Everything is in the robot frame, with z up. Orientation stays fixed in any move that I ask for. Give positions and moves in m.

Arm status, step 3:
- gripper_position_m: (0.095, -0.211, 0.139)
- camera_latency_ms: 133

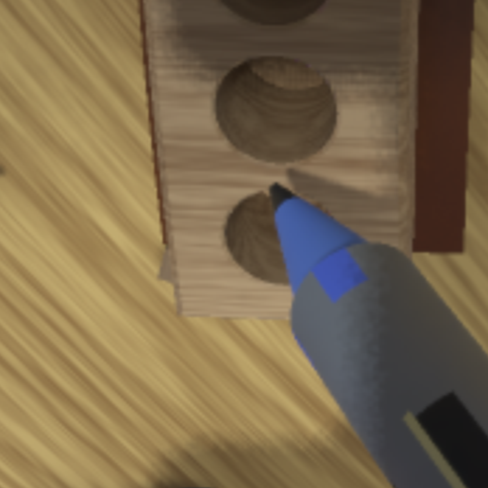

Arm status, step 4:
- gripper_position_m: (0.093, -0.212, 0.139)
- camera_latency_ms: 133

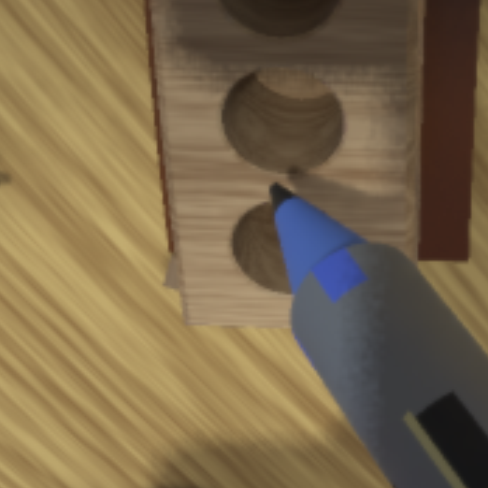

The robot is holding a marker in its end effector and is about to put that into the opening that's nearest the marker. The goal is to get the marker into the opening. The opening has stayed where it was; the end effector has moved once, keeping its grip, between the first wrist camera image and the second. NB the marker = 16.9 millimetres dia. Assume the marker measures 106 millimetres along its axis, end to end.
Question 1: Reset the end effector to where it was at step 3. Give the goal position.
(0.095, -0.211, 0.139)
